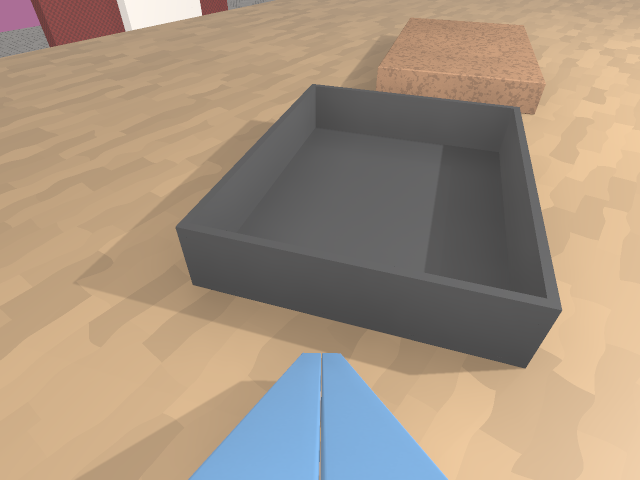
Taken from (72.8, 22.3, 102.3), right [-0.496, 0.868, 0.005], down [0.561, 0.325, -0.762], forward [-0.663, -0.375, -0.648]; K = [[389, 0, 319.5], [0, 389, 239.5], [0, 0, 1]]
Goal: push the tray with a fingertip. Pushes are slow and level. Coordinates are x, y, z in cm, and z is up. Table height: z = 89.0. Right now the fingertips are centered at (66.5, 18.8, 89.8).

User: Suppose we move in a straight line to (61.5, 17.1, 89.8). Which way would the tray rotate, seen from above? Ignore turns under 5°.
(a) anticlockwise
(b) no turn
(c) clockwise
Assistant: b

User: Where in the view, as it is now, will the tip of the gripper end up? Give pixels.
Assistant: (342, 271)
